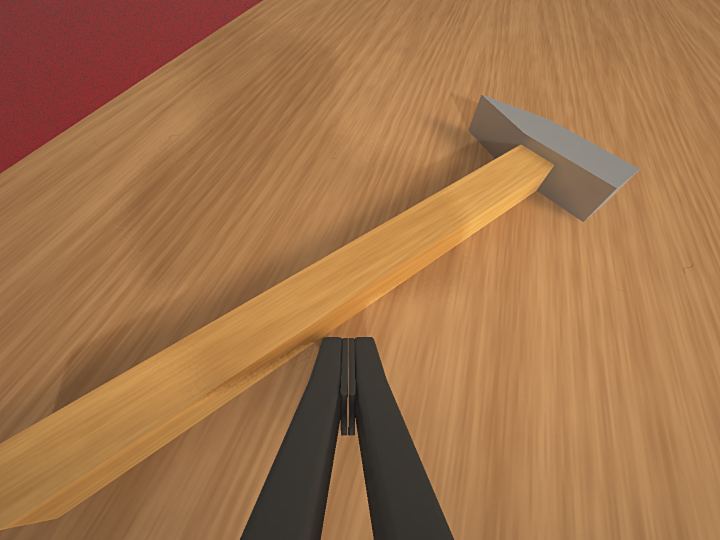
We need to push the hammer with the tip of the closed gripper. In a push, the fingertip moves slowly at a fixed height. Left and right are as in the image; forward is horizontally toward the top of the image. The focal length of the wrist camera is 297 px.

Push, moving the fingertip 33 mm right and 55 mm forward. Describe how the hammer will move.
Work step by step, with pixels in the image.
The push goes from (348, 355) to (425, 231).
In the image, it goes mostly up.
The center of mass is at (526, 172).
The push's line passes left of the center of mass.
Pushing up, left of the center of mass, turns it clockwise.
Answer: It slides, and turns clockwise by about 10° (seen from above).

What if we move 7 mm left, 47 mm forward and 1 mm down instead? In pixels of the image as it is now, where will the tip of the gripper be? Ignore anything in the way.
(334, 245)

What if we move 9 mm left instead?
(322, 355)
